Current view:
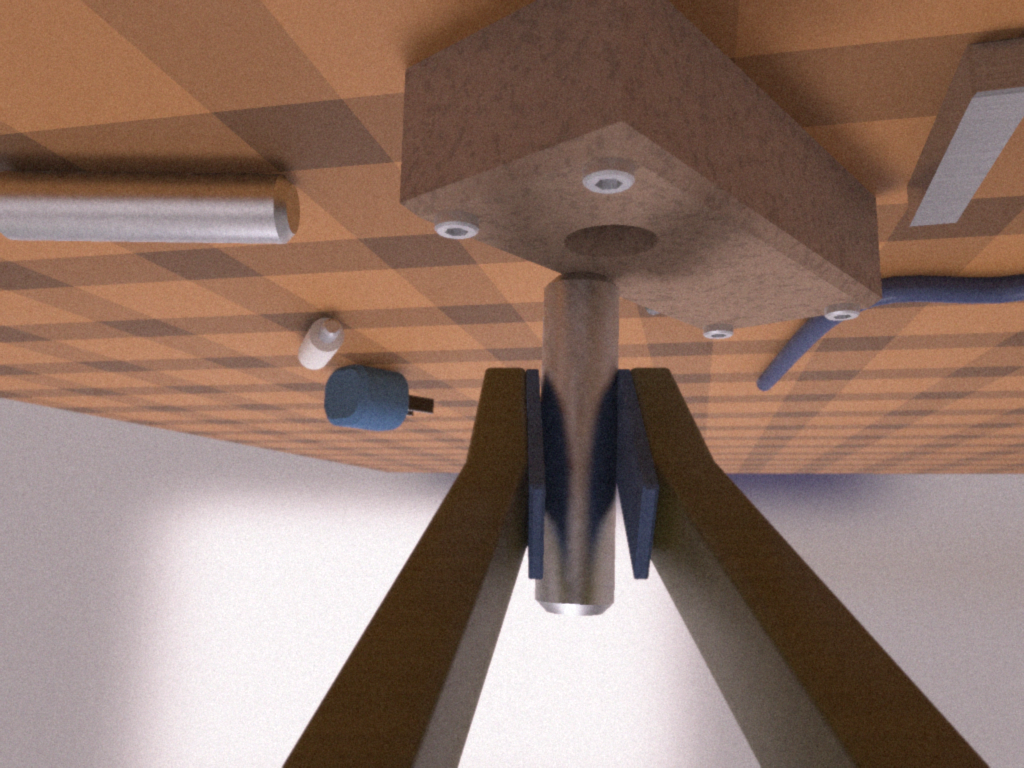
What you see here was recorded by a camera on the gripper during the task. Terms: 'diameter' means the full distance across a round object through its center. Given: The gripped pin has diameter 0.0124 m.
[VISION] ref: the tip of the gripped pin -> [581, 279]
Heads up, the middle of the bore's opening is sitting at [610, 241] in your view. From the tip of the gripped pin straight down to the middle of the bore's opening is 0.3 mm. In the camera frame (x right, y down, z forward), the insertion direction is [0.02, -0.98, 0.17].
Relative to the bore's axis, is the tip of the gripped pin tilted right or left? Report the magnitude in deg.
right, 1°
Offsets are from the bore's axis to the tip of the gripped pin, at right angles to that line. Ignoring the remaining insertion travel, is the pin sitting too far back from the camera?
Yes.
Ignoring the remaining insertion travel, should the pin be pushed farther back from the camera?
No.
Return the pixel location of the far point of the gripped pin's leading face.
[582, 287]
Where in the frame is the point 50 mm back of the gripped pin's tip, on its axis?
[574, 590]
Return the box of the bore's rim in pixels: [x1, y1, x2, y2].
[563, 224, 658, 257]
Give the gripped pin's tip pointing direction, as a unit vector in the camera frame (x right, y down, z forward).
[0.04, -0.99, 0.16]
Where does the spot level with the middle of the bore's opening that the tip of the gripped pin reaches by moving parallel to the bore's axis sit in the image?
[581, 278]
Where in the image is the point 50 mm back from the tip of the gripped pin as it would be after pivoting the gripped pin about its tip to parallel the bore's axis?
[581, 590]
